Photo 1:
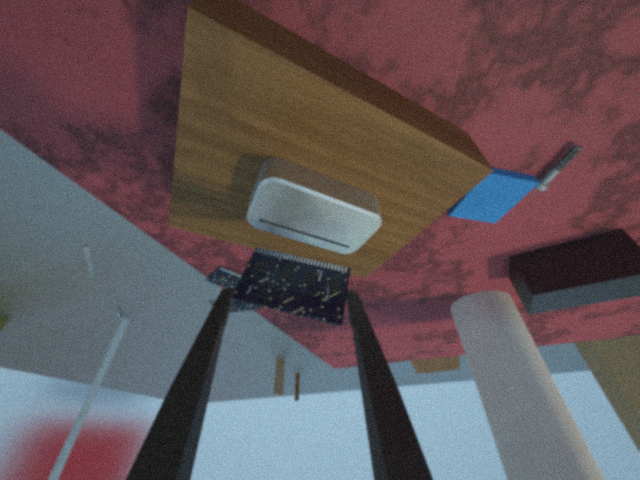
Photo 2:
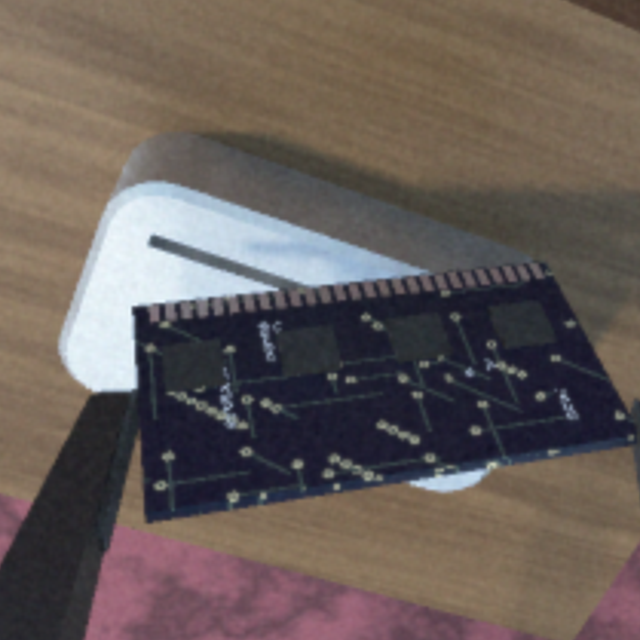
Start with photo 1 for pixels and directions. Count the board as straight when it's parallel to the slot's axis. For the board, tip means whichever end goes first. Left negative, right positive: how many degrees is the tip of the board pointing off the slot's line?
12°
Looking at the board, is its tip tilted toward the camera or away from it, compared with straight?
away
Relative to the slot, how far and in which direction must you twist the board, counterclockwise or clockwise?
Twist it 21° clockwise.
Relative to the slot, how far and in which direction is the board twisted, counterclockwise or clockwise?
It's twisted 21° counterclockwise.
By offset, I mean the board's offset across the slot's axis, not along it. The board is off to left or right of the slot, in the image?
Left
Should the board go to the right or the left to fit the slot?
It should go to the right.
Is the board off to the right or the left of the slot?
It's off to the left.
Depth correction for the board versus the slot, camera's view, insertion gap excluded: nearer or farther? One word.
nearer
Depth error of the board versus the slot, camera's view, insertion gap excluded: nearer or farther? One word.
farther
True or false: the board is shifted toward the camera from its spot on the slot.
False
